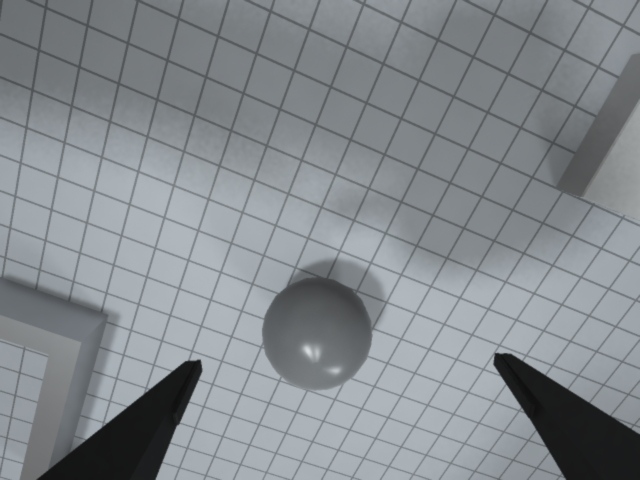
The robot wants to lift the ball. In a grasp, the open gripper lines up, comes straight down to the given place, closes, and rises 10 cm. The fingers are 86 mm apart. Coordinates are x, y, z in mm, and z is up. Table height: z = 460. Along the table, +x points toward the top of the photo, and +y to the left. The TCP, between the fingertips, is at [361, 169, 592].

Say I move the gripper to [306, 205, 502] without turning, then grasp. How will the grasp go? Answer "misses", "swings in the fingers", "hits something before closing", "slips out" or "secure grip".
hits something before closing
